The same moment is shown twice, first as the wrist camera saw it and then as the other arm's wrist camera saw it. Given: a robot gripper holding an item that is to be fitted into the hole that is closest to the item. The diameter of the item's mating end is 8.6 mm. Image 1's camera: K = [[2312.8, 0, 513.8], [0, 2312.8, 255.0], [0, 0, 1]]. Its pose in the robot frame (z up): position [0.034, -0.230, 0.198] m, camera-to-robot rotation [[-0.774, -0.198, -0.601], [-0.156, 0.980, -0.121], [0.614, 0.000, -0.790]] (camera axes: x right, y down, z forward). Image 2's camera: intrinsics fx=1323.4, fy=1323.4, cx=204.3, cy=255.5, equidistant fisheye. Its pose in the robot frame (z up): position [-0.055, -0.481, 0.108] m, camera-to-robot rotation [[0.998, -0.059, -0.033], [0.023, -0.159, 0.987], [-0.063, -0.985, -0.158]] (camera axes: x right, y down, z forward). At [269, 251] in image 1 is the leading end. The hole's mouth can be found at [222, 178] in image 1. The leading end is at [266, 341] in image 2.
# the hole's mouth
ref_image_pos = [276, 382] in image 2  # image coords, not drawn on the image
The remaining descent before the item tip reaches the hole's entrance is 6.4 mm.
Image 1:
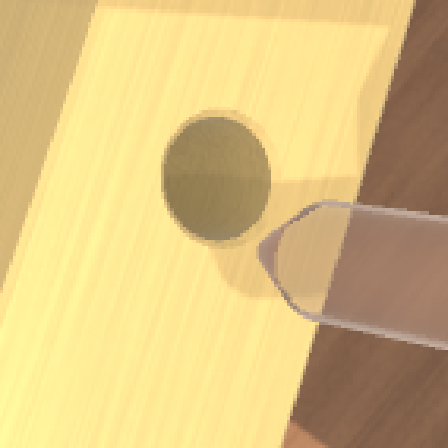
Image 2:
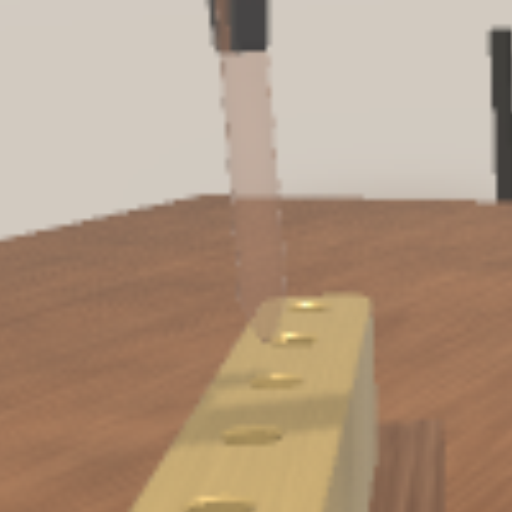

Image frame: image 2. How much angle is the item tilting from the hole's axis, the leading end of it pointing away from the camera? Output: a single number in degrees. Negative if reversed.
-5
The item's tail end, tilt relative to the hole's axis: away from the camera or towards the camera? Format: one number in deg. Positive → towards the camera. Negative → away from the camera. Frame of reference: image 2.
-5
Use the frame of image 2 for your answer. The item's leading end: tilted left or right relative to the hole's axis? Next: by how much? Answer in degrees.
1 degree right
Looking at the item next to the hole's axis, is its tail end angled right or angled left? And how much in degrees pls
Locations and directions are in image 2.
1 degree left
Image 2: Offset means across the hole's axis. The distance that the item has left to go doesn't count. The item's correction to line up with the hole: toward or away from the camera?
Toward
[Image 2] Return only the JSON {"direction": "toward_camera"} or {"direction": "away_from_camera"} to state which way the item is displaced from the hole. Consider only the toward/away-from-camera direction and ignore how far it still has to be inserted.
{"direction": "away_from_camera"}
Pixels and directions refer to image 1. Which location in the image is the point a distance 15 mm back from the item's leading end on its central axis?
[386, 272]
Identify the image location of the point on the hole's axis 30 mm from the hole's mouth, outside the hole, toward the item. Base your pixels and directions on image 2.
[266, 214]
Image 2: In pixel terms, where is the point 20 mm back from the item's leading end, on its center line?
[257, 230]
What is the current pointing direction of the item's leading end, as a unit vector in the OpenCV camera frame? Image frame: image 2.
[0.08, 0.99, 0.06]
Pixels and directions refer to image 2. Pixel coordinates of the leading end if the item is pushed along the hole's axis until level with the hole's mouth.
[268, 375]
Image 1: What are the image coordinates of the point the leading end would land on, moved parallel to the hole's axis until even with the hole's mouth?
[224, 251]
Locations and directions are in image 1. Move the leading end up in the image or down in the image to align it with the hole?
Up
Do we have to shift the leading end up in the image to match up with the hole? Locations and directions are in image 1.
Yes
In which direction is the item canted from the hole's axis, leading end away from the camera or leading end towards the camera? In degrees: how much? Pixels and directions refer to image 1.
0 degrees
